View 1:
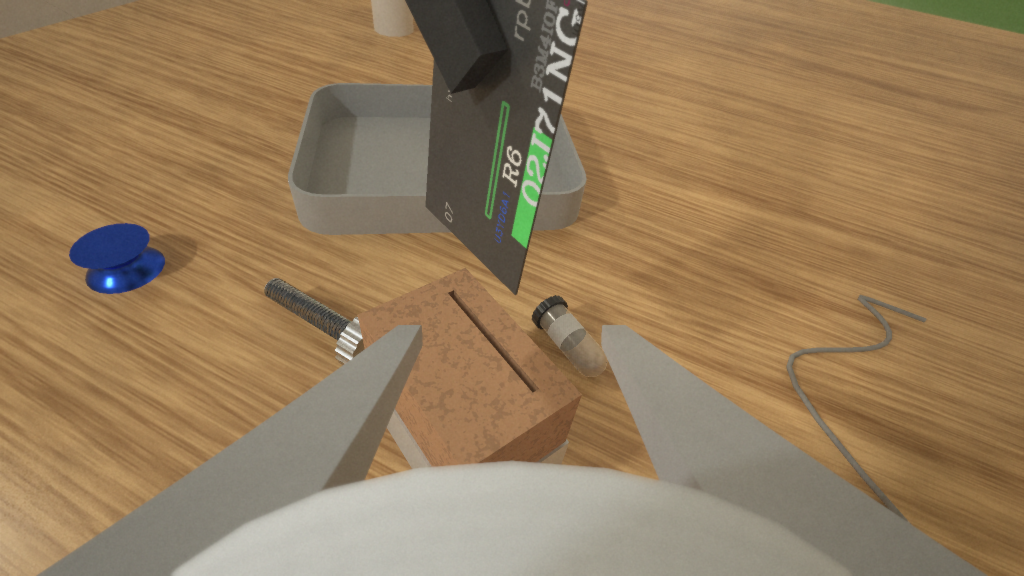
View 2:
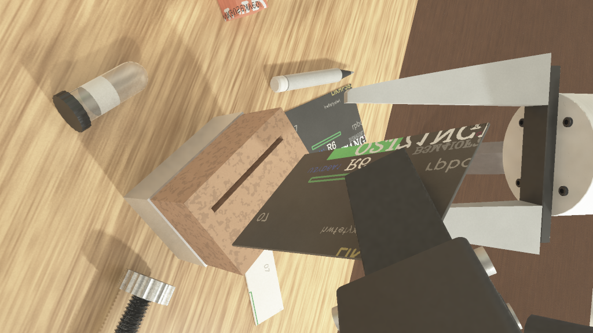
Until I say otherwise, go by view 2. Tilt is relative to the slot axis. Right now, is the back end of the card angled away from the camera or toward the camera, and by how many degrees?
Toward the camera, 3 degrees
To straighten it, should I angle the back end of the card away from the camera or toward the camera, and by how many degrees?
Away from the camera, 3 degrees
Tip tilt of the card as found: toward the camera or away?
As found, the tip is tilted 3° away from the camera.
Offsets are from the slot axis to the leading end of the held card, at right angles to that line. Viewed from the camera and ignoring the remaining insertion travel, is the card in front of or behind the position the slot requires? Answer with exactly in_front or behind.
in_front
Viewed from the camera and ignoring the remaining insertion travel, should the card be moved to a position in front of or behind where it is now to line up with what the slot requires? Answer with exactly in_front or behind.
behind
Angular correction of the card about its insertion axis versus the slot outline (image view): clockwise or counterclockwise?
clockwise
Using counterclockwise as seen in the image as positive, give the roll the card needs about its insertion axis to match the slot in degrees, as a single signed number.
-2
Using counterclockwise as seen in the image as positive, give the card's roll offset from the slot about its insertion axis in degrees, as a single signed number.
2
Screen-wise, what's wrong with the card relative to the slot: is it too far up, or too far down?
It's too far down on the screen.
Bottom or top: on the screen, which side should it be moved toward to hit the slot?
top
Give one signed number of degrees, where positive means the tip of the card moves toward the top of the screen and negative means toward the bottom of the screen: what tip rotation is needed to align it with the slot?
4
